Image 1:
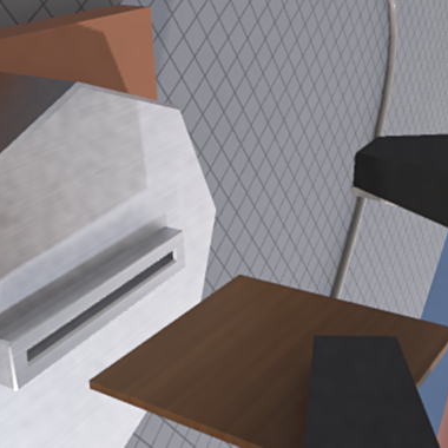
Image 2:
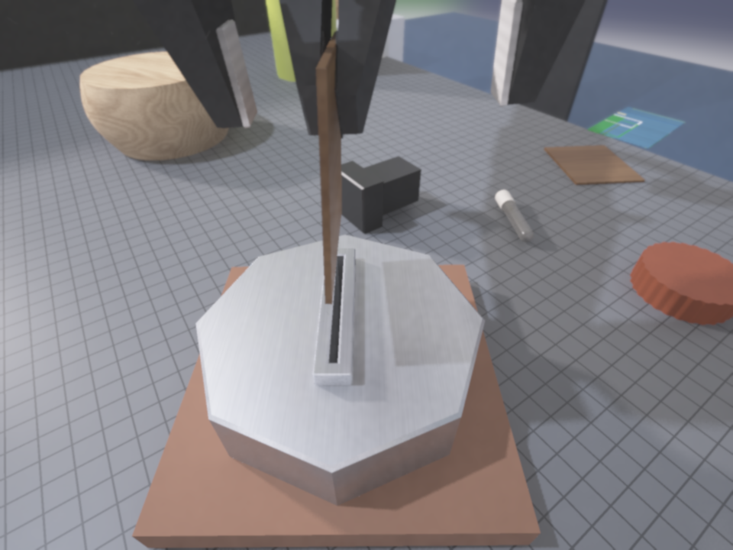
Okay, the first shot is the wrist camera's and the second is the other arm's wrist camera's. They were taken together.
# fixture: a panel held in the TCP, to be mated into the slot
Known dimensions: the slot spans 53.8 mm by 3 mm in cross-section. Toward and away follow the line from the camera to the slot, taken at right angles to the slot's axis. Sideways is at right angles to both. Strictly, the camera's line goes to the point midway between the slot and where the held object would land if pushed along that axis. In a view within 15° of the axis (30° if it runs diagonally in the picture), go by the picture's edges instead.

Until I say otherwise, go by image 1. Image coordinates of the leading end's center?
(173, 324)
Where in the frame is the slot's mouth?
(111, 300)
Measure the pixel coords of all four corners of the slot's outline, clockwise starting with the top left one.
(28, 351), (174, 250), (175, 260), (30, 362)
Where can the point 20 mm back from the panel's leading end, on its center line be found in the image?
(241, 345)
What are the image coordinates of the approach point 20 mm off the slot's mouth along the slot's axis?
(176, 318)
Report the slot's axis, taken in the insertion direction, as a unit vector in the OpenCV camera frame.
[-0.90, -0.13, 0.42]
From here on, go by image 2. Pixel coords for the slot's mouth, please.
(337, 301)
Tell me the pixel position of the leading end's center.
(334, 252)
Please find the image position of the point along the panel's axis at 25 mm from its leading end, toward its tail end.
(333, 183)
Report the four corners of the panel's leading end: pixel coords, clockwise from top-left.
(336, 213), (341, 214), (332, 304), (325, 304)
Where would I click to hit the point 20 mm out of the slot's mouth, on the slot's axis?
(333, 259)
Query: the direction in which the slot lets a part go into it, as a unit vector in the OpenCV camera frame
[0.01, 0.74, 0.67]
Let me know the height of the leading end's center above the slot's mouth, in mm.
21
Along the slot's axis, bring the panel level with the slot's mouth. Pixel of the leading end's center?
(338, 295)
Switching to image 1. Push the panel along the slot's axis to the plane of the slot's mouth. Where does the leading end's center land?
(103, 304)
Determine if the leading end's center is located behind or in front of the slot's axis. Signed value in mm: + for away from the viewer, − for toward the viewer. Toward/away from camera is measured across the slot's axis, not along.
-2
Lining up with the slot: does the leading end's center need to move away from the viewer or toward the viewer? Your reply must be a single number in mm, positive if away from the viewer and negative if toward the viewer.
2
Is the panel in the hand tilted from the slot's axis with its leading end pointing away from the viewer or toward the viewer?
Away
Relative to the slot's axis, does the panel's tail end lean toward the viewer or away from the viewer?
Toward
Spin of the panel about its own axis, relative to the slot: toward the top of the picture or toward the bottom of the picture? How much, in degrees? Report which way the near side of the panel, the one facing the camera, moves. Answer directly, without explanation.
0°
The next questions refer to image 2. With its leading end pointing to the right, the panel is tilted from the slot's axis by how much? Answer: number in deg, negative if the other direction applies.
-3
